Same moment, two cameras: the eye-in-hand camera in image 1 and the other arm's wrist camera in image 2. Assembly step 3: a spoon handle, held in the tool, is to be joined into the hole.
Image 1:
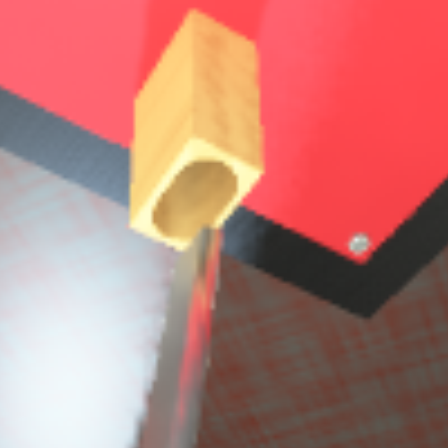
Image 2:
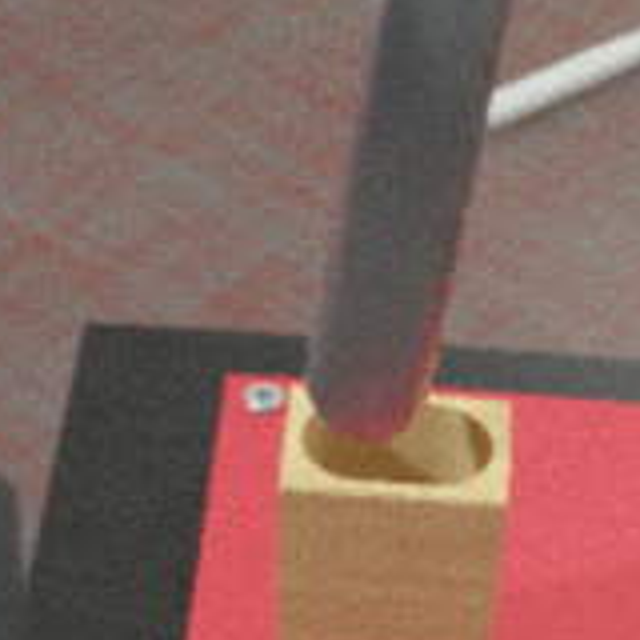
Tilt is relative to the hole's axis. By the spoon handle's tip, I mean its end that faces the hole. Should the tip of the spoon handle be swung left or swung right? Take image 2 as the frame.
It should be swung right.
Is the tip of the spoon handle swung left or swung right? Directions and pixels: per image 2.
It's swung left.
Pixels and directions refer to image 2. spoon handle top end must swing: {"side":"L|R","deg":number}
{"side":"L","deg":7}
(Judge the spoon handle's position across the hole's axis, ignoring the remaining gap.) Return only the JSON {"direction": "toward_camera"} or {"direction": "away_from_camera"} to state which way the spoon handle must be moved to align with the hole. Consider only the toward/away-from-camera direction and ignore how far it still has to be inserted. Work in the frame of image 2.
{"direction": "away_from_camera"}
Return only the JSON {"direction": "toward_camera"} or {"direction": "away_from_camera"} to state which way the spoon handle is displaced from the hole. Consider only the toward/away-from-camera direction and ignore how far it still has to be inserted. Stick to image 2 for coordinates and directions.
{"direction": "toward_camera"}
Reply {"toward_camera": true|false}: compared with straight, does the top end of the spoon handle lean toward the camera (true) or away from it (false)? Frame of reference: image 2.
{"toward_camera": false}
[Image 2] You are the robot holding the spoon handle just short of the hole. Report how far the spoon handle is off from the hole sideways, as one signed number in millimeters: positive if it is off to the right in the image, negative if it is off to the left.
-4.1 mm
